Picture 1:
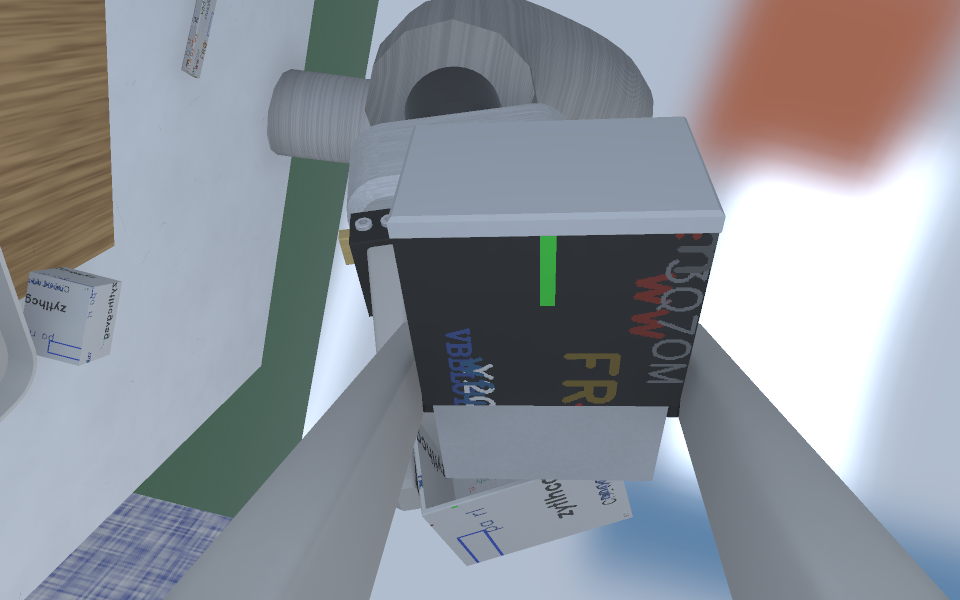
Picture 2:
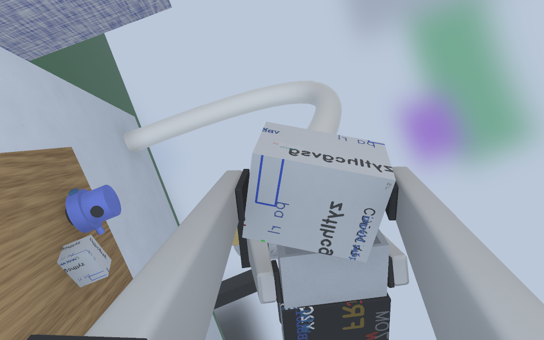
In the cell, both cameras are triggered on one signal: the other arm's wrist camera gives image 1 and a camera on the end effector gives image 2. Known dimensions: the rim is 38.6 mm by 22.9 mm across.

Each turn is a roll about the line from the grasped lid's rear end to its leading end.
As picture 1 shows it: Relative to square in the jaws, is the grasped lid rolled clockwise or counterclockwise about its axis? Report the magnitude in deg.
Counterclockwise, 3.0 degrees
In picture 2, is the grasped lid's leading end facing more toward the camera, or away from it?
Away
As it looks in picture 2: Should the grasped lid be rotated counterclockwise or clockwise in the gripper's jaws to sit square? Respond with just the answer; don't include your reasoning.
Counterclockwise
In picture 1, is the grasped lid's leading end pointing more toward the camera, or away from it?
Toward
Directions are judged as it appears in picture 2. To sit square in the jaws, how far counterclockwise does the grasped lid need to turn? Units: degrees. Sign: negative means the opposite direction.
3.0
